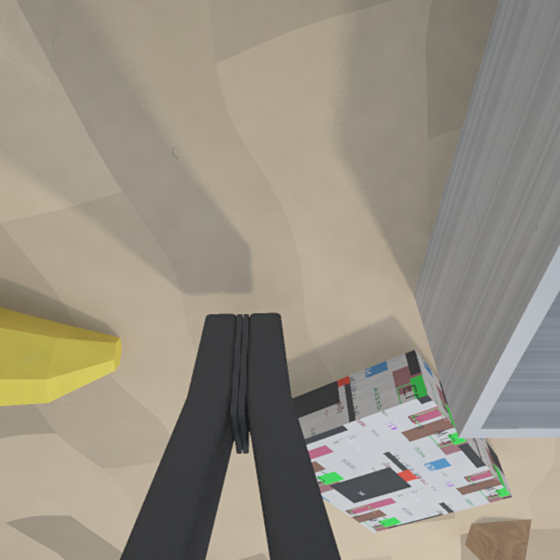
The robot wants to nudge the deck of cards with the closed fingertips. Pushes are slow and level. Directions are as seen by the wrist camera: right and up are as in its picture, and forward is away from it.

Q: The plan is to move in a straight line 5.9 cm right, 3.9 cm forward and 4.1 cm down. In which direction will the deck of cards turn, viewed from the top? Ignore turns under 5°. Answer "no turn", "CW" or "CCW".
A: CW
